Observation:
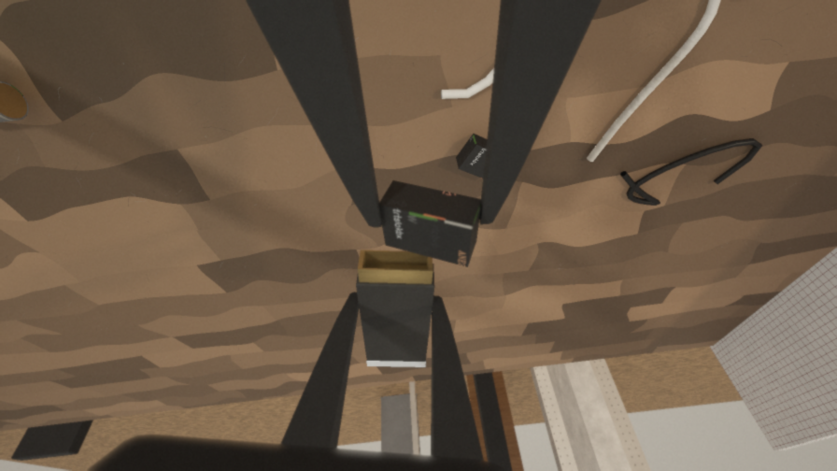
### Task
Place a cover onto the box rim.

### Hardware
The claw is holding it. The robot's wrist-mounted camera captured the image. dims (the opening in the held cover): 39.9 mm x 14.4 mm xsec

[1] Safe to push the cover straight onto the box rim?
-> Not yet. Tilt the cover's tail end 5° right and 3° away from the camera, pivoting on its leading end. Roll it 20° counterclockwise, as seen from its tail end. Move the cover 18 mm left and 1 mm toward the camera. Then slide it straight on.

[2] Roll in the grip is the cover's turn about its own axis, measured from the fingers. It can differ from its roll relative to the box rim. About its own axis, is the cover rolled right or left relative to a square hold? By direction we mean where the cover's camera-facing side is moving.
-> Left

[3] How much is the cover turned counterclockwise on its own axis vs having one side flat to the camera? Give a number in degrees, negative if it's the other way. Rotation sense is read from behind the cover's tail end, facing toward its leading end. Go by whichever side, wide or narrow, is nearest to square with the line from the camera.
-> -20

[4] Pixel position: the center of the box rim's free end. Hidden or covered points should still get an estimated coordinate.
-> [395, 260]

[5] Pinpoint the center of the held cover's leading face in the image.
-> [431, 243]

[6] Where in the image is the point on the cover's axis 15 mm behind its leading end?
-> [430, 223]

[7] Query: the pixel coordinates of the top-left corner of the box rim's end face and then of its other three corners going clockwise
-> [360, 249], [432, 251], [432, 271], [357, 269]

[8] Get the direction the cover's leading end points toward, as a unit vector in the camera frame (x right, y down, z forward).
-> [0.04, 0.65, 0.76]

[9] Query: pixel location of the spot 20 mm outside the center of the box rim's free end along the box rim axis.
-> [395, 233]

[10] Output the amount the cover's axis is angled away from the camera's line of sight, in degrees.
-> 39°

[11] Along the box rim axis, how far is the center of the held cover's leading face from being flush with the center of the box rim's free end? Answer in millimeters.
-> 13 mm

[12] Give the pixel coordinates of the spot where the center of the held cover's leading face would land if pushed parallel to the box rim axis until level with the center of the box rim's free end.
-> [429, 260]

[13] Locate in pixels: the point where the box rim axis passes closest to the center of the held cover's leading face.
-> [395, 243]
